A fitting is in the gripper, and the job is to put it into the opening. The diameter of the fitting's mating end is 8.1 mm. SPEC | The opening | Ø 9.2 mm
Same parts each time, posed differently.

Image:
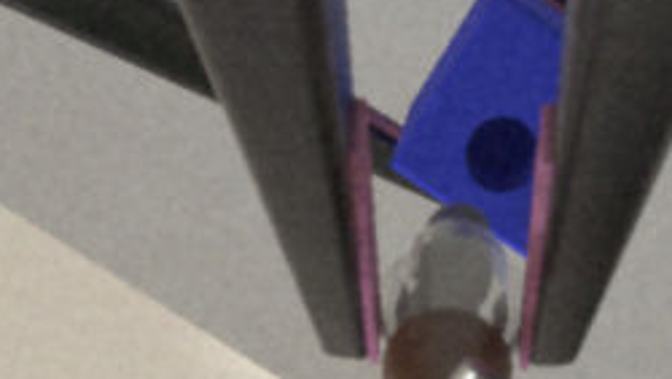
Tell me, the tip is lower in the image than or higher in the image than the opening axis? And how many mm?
6.7 mm lower
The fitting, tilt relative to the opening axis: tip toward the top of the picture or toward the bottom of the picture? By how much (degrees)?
5° up
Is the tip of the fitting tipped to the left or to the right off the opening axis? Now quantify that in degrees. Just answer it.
0°
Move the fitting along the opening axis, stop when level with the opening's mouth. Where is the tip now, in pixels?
[460, 210]
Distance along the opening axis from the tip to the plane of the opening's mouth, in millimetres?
Can't tell exactly when looking along the axis: probably 4 to 22 mm. A side view would settle it.

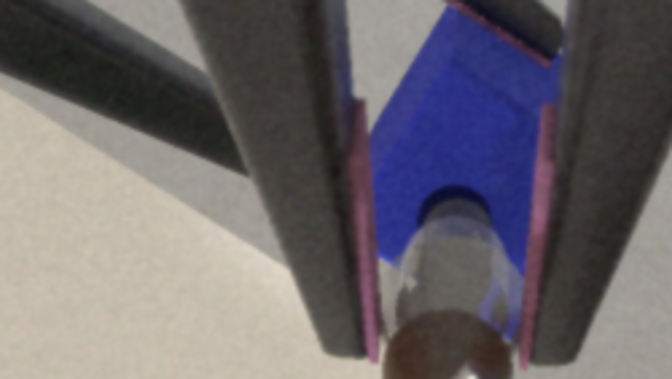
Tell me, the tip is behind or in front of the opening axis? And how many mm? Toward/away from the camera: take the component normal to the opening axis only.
0.1 mm in front
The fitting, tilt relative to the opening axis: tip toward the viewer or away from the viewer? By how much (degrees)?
0°
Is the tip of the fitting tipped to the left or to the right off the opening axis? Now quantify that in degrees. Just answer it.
0°
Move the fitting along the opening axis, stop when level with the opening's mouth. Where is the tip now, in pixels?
[458, 222]
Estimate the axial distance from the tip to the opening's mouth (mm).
2.0

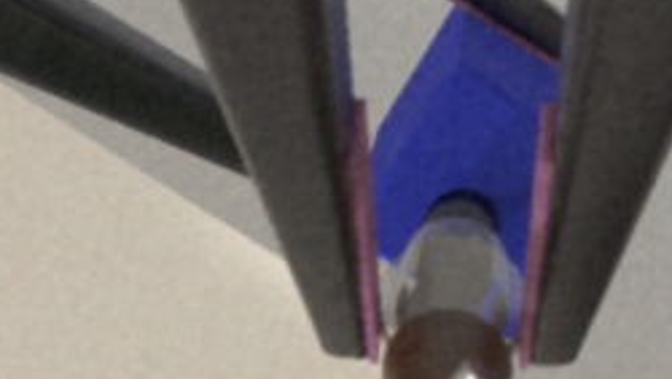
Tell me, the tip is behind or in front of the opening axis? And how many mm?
0.3 mm behind
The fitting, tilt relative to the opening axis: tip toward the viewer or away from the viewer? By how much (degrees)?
0°
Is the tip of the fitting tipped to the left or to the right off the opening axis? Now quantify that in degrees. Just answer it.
0°
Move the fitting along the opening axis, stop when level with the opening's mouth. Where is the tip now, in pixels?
[458, 229]
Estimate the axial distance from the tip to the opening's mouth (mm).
0.2

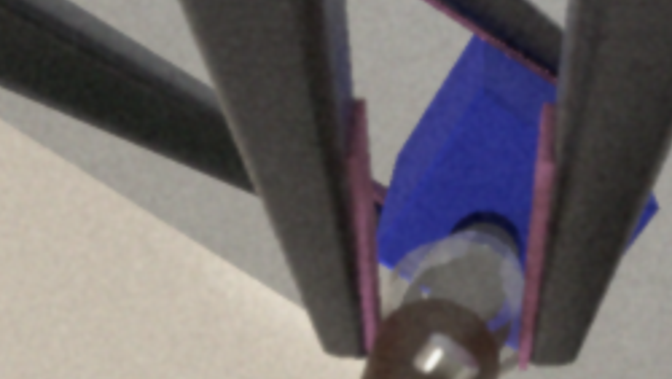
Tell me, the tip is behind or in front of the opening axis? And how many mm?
0.1 mm in front
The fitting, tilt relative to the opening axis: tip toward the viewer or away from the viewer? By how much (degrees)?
4° away
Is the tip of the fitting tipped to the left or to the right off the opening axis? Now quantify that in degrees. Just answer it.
7° right
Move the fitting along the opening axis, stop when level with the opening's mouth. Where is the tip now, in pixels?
[485, 247]
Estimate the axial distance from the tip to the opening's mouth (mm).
2.6

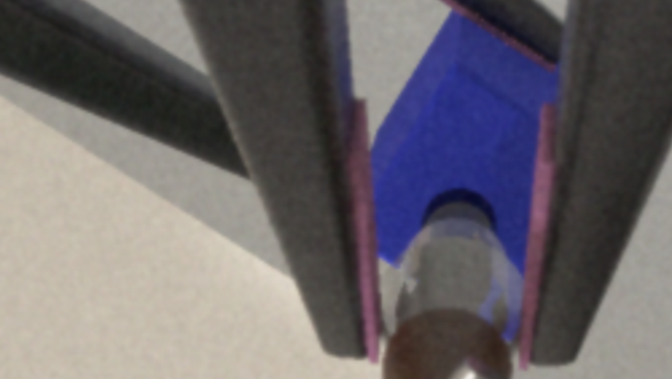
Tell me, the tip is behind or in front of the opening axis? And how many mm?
0.0 mm
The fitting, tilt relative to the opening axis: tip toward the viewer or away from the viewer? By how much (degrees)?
0°
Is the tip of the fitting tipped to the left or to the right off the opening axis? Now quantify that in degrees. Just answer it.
0°
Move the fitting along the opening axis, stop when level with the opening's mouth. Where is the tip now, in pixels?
[459, 226]
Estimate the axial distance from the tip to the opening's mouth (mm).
2.1
